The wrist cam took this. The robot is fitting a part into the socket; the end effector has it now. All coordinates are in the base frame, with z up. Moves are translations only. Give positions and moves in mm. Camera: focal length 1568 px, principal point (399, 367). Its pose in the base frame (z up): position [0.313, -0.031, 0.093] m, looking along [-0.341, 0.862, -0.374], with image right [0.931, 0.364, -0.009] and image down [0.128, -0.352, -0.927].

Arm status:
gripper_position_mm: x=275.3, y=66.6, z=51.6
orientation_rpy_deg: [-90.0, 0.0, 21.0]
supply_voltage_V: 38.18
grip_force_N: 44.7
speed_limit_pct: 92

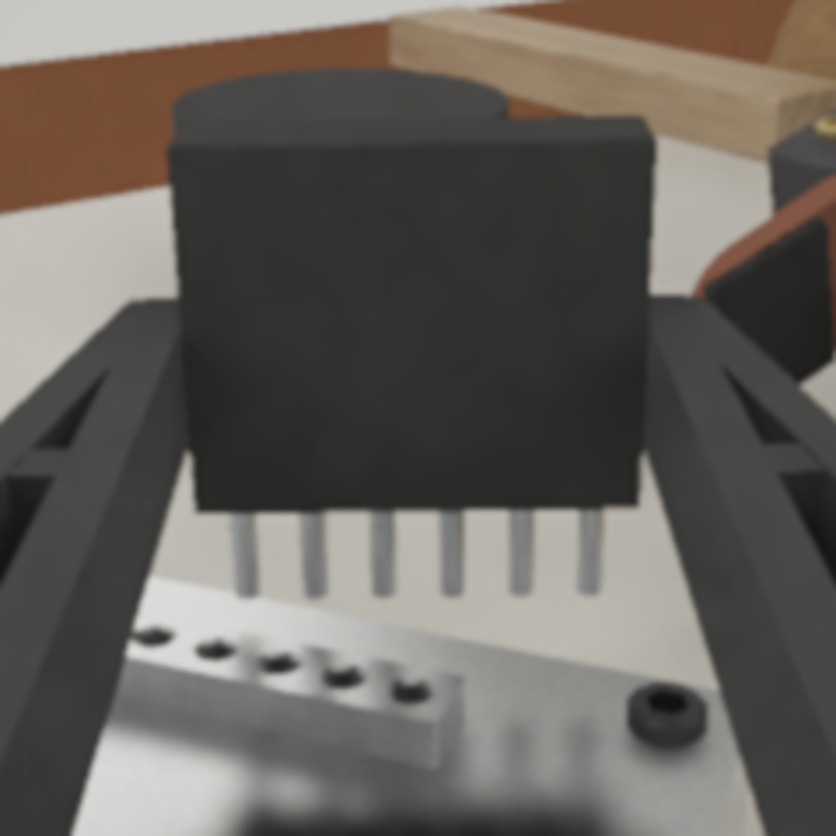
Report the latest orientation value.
[-90.0, 0.0, 21.0]
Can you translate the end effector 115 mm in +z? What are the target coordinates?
x=275.3, y=66.6, z=166.6
